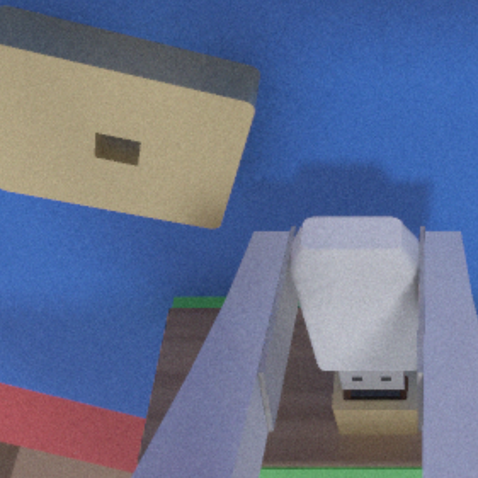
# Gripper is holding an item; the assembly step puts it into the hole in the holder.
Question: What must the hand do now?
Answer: It's lined up and straight, so slide it straight in.
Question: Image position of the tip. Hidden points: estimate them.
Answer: (373, 378)
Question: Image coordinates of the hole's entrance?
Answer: (375, 387)
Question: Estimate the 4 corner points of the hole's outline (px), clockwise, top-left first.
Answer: (343, 374), (408, 374), (407, 400), (342, 400)
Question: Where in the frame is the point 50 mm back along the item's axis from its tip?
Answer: (353, 244)
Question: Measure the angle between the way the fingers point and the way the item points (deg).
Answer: 70°
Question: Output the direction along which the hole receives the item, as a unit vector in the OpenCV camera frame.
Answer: [0.00, 0.57, 0.82]
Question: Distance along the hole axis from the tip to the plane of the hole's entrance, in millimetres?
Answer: 4.6 mm
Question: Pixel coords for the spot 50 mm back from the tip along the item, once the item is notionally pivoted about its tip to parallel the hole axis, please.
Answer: (353, 244)
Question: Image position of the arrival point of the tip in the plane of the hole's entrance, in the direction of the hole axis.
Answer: (375, 387)
